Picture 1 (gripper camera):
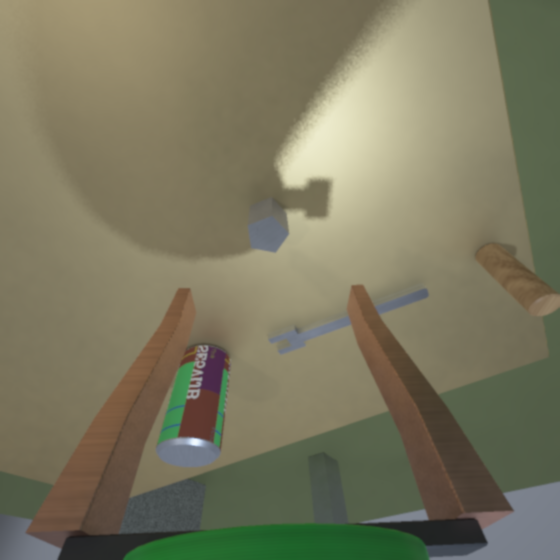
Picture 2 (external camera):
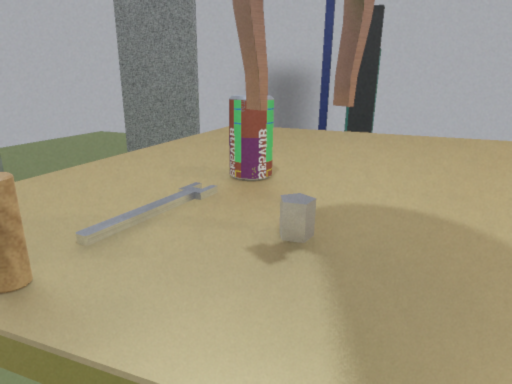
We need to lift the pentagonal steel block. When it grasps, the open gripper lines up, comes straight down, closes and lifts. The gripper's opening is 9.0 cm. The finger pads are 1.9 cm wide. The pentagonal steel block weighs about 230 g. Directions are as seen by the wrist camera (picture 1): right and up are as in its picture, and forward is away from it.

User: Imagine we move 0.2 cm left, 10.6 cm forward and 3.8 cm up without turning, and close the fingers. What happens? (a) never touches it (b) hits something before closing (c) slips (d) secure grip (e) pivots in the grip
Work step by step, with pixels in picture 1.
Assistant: Open fingertips: (224, 252) and (319, 251)
Their height above the table: 1.5 cm
Way in: clear.
Between the pads: nothing. They close 0.4 cm to the side of it.
Answer: a

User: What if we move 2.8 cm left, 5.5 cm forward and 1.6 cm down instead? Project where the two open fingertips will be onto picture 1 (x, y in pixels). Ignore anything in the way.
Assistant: (178, 316) and (296, 313)

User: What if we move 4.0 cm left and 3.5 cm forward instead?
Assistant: (150, 297) and (279, 294)

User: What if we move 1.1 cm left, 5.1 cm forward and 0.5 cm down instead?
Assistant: (198, 303) and (317, 300)

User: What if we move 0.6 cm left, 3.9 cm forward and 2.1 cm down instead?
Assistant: (201, 326) and (327, 323)
